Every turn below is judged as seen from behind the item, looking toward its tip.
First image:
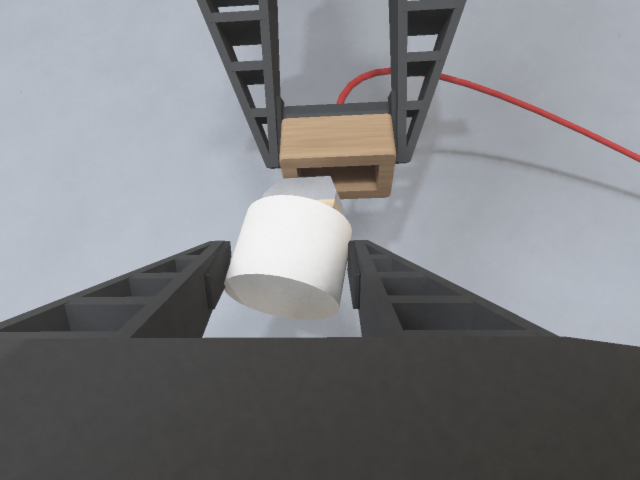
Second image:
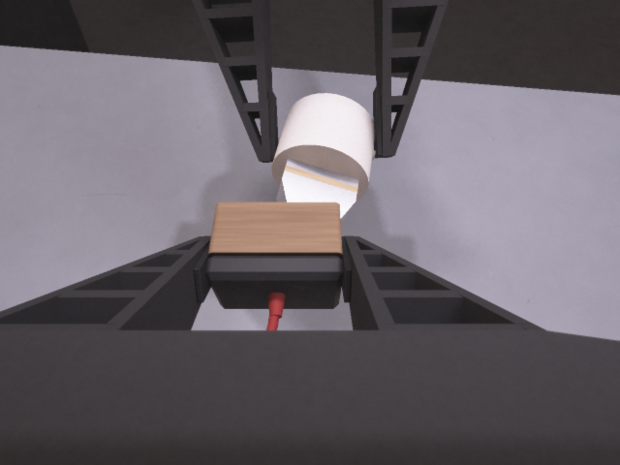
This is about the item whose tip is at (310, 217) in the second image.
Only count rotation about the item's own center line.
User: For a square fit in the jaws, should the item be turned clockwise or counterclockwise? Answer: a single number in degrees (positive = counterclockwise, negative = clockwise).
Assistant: -17
